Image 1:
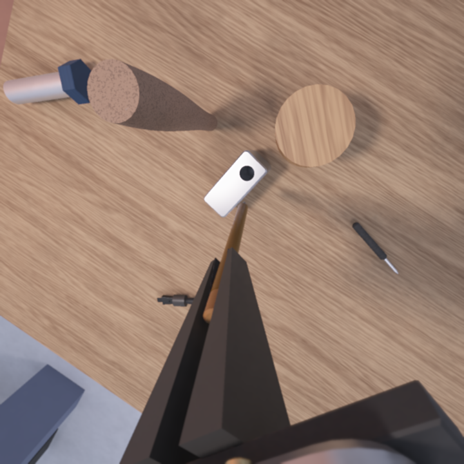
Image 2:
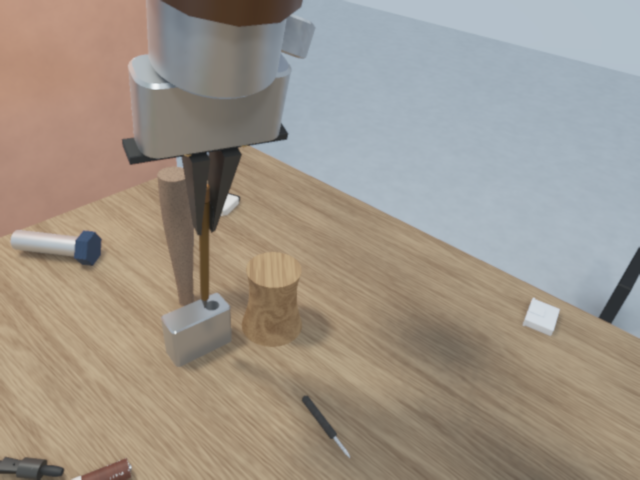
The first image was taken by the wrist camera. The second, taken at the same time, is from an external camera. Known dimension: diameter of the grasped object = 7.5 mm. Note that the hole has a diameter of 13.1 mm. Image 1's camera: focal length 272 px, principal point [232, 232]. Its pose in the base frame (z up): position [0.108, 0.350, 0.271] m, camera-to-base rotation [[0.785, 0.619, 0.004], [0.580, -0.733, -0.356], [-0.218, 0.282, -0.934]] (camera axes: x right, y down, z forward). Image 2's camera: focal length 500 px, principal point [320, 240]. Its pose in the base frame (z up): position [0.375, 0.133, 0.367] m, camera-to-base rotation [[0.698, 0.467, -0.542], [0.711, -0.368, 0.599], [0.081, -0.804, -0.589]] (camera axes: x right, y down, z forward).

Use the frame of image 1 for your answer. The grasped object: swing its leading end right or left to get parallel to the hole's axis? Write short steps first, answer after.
Leading end at [244, 201]
50 mm back along its center line: [238, 226]
If it were straight, that would be at [230, 216]
The difference has a component of 7.5 px right
At about 1.58 px/mm, that's 7.5 / 1.58 = 4.7 mm
Its tail end leans asin(4.7 / 50) = 5° that way, so its leading end points left
So: Right

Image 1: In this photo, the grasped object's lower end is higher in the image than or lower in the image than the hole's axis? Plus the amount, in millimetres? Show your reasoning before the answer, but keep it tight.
Leading end at [244, 201], hole at [246, 173]
Gap along the axis ≈ 16.6 mm
Pushed straight in, it lands at [248, 198]
Its miss has a component of 25.0 px down in the image
Scale that way ≈ 1.21 px/mm
Offset = 25.0 / 1.21 = 20.7 mm
So: Lower, 20.7 mm

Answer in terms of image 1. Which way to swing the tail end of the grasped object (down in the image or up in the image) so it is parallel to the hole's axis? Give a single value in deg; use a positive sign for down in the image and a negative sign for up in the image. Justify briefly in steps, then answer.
Leading end at [244, 201]
50 mm back along its center line: [238, 226]
If it were straight, that would be at [230, 216]
The difference has a component of 9.6 px down in the image
At about 1.57 px/mm, that's 9.6 / 1.57 = 6.1 mm
Its tail end leans asin(6.1 / 50) = 7° that way, so its leading end points up in the image
So: -7
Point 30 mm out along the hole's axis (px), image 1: [239, 176]
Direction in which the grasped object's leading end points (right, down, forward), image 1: [0.12, -0.40, 0.91]
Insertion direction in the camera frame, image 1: [0.22, -0.28, 0.93]
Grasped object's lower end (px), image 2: [204, 308]
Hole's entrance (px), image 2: [212, 305]
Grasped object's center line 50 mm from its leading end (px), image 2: [204, 268]
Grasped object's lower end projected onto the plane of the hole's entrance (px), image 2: [205, 321]
